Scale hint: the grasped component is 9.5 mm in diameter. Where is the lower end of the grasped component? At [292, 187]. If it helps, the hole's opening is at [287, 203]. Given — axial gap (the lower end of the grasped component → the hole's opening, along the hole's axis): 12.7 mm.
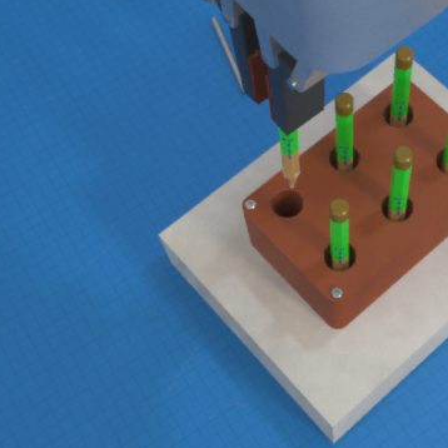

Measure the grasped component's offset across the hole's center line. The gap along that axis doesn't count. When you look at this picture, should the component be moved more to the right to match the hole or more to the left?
left
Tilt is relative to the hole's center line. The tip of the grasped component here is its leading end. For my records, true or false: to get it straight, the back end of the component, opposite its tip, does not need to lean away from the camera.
False
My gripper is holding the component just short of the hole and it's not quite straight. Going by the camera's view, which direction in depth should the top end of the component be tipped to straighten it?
Away from the camera
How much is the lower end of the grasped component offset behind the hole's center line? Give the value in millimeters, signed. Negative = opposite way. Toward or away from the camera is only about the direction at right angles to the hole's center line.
2
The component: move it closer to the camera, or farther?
Closer
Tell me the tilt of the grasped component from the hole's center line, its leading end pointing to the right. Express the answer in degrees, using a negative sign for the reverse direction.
-1
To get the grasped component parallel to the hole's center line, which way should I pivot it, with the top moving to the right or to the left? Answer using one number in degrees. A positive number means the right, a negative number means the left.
-1
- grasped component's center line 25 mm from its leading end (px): [290, 165]
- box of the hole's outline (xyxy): [271, 189, 303, 217]
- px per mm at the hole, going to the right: 1.8
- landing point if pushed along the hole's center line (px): [293, 198]
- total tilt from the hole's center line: 2 degrees
